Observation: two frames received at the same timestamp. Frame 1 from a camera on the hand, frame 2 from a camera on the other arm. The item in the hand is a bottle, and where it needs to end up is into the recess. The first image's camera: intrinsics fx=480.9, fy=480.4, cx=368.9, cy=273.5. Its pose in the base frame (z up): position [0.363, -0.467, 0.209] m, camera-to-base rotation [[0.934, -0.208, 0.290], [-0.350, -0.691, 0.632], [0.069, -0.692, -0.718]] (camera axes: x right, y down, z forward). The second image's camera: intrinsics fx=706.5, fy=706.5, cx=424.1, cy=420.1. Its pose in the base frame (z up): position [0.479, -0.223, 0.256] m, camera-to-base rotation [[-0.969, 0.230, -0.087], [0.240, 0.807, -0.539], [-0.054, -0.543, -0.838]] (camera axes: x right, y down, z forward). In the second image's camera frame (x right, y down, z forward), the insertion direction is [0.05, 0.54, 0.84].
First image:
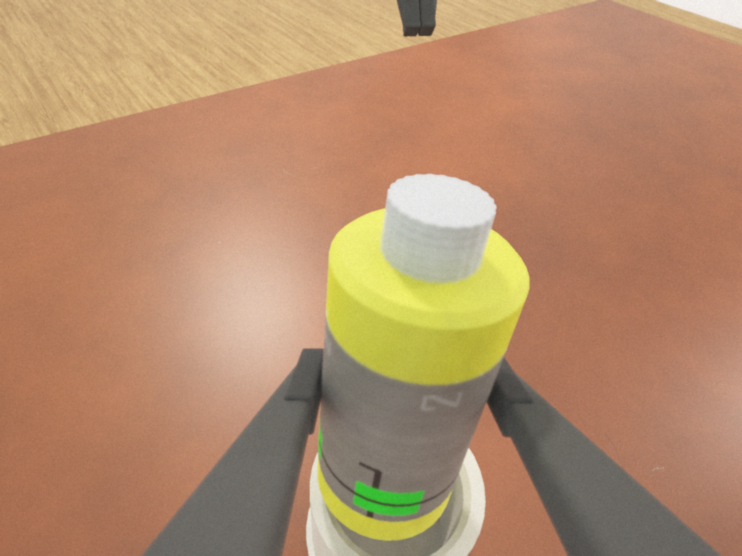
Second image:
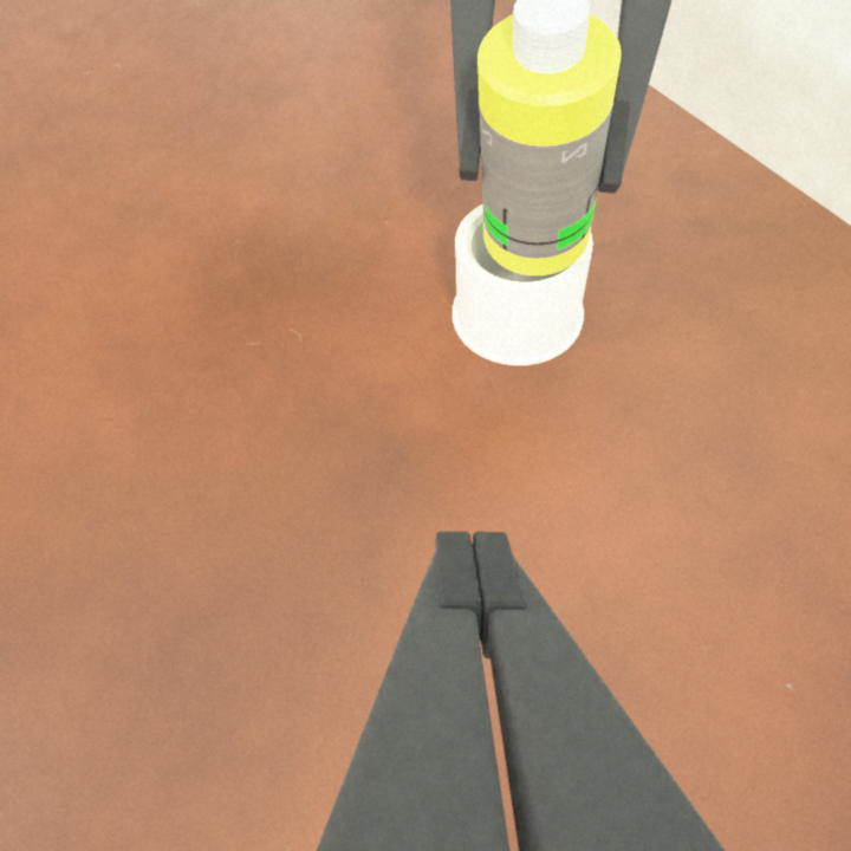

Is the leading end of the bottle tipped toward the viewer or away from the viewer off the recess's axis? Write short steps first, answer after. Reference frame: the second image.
If it were straight, the bottle would be seen about 48° from end-on
It's seen about 39° from end-on
Its top leans 48 - 39 = 9° toward the viewer, so its leading end points away from the viewer
Answer: away

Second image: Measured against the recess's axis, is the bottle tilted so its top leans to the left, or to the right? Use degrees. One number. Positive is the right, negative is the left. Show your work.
Leading end at (536, 235)
50 mm back along its center line: (542, 135)
If it were straight, that would be at (547, 119)
The difference has a component of 3.7 px to the left
At about 3.1 px/mm, that's 3.7 / 3.1 = 1.2 mm
Its top leans asin(1.2 / 50) = 1° that way, so its leading end points to the right
Answer: -1

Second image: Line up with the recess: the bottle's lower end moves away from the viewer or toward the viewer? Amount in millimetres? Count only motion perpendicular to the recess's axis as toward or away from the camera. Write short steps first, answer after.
The second image: leading end at (536, 235), recess at (523, 240)
The first image: leading end at (383, 473), recess at (397, 484)
Let g be the gap along the axis, d the offset away from the second image's camera, and s the offset to the right in the second image
s ≈ 4.7 mm
In the second image it looks 2.0 mm out along the axis: 0.73 g + 0.68 d - 0.01 s = 2.0
In the first image it looks 1.4 mm out along the axis: 0.37 g - 0.89 d - 0.28 s = 1.4
Solving: g = 4.1 mm, d = -1.4 mm
Answer: away, 1.4 mm

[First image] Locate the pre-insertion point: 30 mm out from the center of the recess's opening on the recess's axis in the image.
(410, 441)

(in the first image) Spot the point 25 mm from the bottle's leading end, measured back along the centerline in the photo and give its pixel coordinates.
(394, 423)

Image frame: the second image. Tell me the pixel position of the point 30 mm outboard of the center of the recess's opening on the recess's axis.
(528, 176)

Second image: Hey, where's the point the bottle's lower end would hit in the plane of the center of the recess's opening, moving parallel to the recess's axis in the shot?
(535, 243)

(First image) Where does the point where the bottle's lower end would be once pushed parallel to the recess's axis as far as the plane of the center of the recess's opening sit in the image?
(382, 479)

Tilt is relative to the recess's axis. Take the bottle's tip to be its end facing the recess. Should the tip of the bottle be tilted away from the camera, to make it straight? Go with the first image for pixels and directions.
Yes

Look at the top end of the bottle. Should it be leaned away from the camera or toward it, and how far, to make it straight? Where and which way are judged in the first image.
Toward the camera, 9 degrees
